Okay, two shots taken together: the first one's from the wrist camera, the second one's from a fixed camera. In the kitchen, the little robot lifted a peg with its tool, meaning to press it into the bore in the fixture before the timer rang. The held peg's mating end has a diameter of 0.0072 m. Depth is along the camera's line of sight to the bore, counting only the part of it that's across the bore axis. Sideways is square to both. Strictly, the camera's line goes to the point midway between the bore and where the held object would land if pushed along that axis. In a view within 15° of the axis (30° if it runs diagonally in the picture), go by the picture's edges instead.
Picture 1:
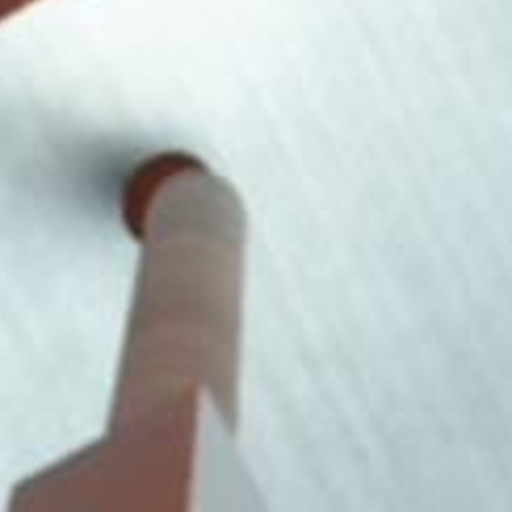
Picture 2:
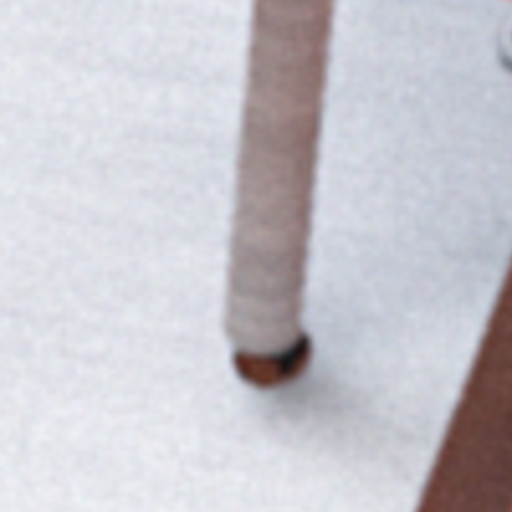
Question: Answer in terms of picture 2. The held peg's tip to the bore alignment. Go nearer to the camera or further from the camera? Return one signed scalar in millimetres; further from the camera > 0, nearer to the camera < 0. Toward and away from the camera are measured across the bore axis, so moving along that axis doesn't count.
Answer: 0.5
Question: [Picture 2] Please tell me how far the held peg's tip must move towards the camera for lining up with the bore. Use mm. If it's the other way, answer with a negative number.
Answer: -0.5
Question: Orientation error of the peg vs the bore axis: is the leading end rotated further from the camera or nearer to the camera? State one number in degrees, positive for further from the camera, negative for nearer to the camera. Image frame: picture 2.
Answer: -9.7
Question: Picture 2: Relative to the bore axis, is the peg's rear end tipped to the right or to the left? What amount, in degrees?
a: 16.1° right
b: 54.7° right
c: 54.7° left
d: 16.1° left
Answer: a
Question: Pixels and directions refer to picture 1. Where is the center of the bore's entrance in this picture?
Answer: [170, 202]
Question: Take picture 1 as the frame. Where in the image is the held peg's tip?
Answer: [196, 220]
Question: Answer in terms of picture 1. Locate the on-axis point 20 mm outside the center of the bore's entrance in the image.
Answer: [253, 299]
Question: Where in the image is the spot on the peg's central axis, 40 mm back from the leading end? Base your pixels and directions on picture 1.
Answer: [165, 483]
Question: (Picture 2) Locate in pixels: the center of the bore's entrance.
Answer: [272, 353]
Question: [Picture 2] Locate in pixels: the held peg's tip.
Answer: [261, 326]
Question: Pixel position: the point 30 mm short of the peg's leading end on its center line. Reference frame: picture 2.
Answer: [286, 75]
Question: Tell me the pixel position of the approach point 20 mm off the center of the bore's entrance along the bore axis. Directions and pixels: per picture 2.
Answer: [234, 230]
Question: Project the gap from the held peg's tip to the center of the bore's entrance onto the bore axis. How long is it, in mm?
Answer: 5.4 mm
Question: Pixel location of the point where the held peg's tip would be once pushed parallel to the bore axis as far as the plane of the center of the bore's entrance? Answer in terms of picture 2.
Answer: [271, 359]
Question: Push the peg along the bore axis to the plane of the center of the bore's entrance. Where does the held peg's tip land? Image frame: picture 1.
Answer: [176, 196]
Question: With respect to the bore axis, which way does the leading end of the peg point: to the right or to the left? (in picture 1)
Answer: right
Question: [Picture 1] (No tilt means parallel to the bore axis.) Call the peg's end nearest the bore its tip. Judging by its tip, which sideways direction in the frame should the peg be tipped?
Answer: Left
